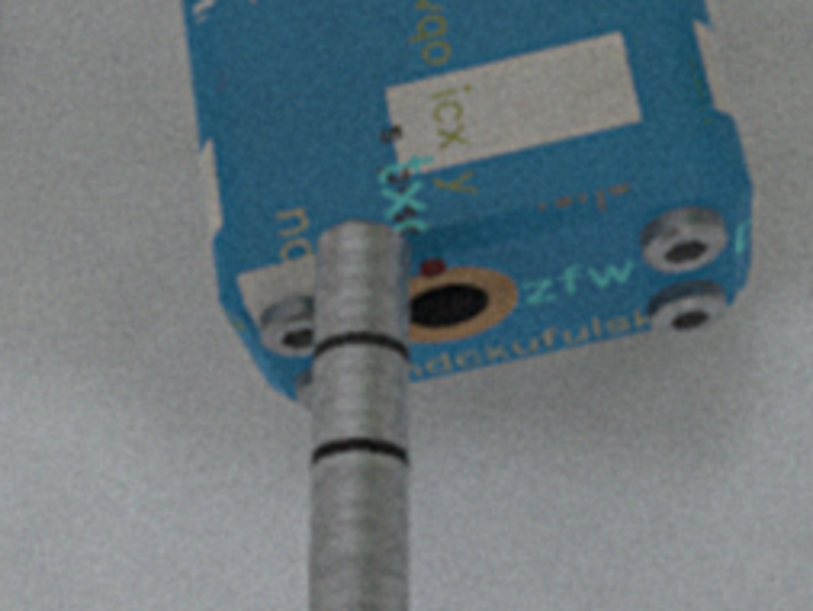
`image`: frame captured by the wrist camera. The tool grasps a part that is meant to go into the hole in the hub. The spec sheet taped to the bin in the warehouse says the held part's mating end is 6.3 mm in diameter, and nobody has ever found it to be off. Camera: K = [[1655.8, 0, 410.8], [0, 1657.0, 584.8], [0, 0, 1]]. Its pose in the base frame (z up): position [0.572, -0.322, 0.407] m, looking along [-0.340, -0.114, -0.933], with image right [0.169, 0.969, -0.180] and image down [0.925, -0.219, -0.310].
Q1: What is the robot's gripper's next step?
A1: Swing the part's back end 9° right, pivoting on its tip. Move the part 5.0 mm right and 12.4 mm to the far side. Then slide it straight in.

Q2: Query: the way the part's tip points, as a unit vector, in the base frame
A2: [-0.99, 0.17, -0.02]

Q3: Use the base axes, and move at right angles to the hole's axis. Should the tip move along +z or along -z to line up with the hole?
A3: -z

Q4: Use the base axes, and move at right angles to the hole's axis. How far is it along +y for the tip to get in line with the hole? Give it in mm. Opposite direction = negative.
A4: 3.8

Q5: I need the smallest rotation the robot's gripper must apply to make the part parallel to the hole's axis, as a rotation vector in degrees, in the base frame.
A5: [0, 1, 8]
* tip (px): [362, 235]
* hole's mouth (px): [446, 305]
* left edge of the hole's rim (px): [402, 313]
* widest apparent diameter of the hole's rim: 89 px
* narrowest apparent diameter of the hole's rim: 43 px
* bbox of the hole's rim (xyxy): [402, 282, 490, 328]
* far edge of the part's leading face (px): [366, 252]
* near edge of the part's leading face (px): [359, 218]
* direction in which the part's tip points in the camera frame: [0.00, -0.94, 0.34]
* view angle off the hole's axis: 61°
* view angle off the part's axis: 58°
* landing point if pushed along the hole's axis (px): [361, 229]
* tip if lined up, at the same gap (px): [447, 311]
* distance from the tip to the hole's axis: 13.4 mm
